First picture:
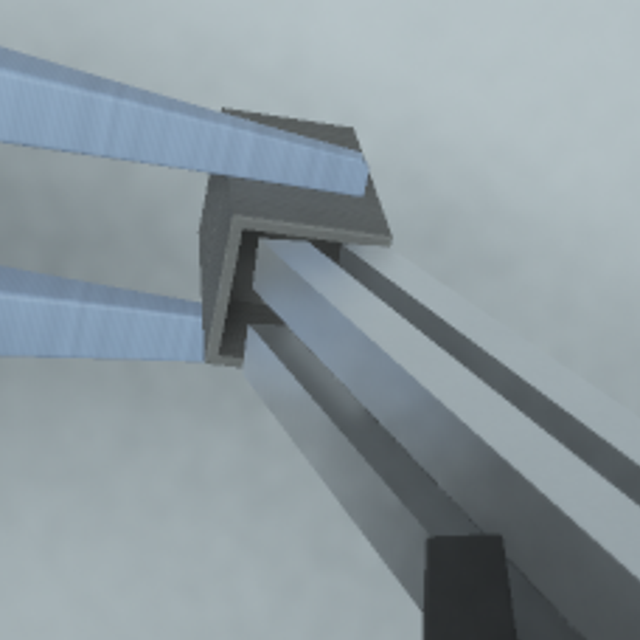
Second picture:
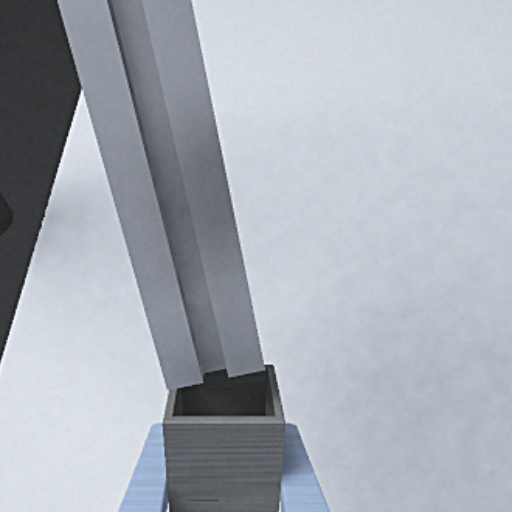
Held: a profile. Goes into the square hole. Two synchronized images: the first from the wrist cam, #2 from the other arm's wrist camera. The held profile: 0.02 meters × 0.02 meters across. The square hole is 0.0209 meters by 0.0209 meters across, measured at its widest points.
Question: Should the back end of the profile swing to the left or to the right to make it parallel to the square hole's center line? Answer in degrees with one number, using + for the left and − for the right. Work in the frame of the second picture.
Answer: -12.3
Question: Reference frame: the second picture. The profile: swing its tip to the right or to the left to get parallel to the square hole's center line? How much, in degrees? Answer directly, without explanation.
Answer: 12.3 degrees left
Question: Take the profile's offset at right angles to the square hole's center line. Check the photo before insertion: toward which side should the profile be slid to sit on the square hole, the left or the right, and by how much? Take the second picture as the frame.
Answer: The right, 2 mm
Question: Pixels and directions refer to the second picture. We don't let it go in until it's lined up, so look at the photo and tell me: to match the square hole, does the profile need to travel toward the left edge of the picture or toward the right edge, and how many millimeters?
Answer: Toward the right edge, 2 mm
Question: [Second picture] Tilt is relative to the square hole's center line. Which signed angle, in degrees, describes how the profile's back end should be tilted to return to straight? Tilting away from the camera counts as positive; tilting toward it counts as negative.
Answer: -8.5°
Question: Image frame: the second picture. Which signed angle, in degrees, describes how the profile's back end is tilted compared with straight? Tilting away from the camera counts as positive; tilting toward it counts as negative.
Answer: +8.5°
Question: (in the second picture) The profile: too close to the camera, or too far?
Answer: Too far
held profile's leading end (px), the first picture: (316, 309)
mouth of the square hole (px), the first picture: (298, 301)
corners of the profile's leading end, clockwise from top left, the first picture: (258, 238), (388, 246), (371, 377), (242, 373)
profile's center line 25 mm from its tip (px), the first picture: (367, 357)
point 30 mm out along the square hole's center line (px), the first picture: (317, 402)
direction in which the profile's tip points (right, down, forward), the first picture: [-0.32, -0.09, 0.94]
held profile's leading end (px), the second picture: (216, 363)
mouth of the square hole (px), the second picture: (223, 389)
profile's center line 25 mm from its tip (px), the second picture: (188, 248)
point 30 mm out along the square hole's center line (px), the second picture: (224, 254)
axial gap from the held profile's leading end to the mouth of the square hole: 6 mm
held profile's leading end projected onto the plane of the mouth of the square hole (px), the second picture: (216, 385)
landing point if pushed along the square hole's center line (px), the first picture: (312, 292)
